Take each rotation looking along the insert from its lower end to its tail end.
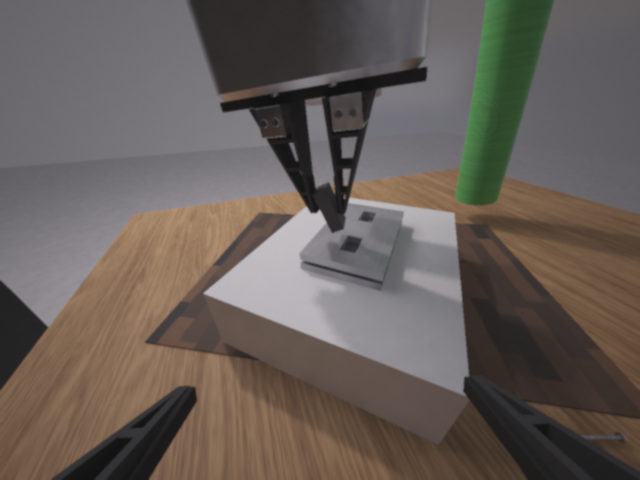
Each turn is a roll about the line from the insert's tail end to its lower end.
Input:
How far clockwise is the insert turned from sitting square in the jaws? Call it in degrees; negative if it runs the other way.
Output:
9
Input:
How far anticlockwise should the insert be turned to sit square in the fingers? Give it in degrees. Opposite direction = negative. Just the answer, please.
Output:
9
